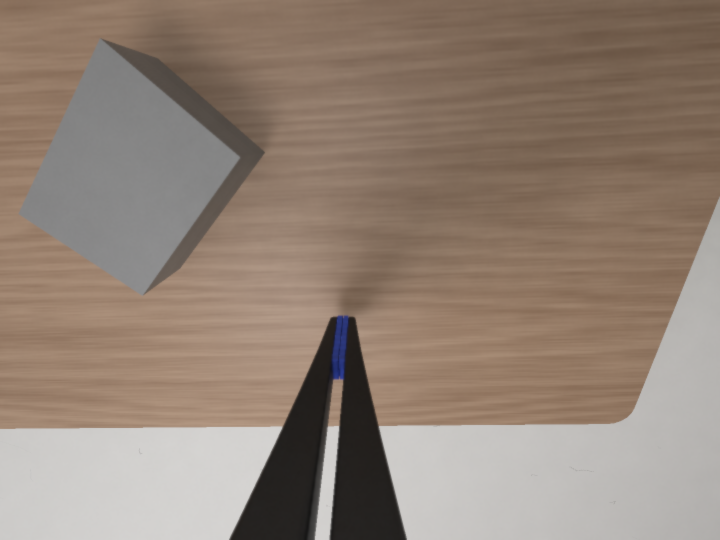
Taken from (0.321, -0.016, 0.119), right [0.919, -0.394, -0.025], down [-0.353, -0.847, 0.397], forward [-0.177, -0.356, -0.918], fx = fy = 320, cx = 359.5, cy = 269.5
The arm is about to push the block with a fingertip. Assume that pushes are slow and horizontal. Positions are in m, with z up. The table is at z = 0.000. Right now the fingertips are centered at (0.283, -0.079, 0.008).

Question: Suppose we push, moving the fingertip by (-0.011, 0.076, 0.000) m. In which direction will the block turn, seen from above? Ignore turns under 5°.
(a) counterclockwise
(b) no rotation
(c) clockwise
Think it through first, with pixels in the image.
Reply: The push goes from (343, 324) to (218, 153).
In the image, it goes mostly up.
The center of mass is at (149, 181). Projected to the push's height, it's at (156, 179).
The push's line passes right of the center of mass.
Pushing up, right of the center of mass, turns it counterclockwise.
Answer: a
